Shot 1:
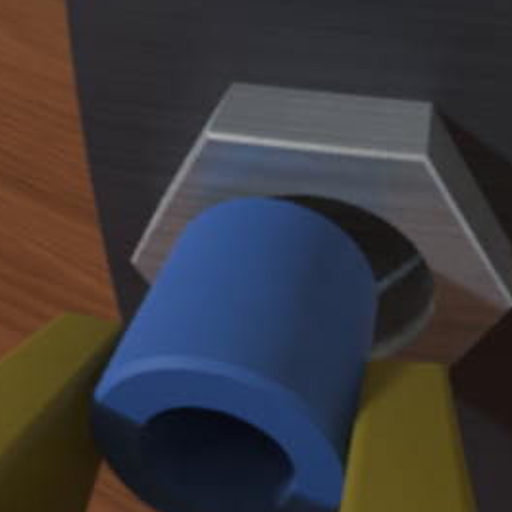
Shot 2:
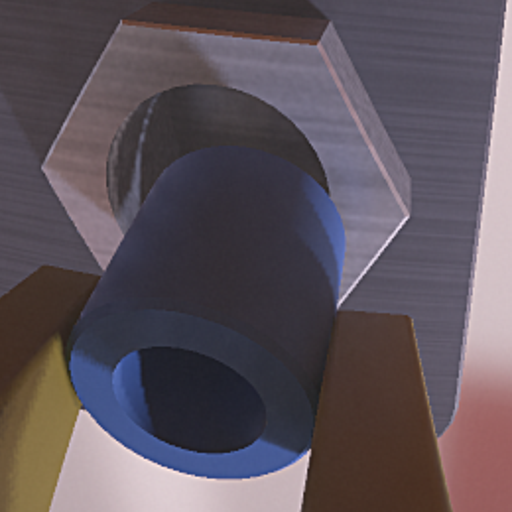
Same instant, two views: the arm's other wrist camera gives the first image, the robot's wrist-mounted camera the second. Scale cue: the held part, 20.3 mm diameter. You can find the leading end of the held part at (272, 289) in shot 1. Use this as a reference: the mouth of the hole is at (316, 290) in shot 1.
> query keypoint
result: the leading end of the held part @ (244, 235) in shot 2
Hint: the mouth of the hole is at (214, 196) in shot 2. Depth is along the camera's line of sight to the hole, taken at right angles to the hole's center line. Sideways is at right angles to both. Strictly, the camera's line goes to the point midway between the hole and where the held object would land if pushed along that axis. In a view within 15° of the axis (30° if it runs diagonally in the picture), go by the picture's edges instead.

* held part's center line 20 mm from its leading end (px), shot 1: (224, 436)
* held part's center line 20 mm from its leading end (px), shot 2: (196, 377)
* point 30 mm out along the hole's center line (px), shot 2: (117, 374)
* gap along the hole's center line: 3 mm
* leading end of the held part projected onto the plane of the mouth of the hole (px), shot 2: (250, 221)
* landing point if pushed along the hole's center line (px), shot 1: (278, 268)

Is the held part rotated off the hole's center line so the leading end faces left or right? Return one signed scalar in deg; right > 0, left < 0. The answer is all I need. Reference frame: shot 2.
-2.9

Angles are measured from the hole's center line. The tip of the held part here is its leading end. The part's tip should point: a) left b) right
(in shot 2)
b

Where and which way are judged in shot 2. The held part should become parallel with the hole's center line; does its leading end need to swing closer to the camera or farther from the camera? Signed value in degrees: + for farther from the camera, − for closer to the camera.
+6.8

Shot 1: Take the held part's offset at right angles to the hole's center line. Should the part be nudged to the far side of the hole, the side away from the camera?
Yes

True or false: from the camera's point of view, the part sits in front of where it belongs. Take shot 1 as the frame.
True
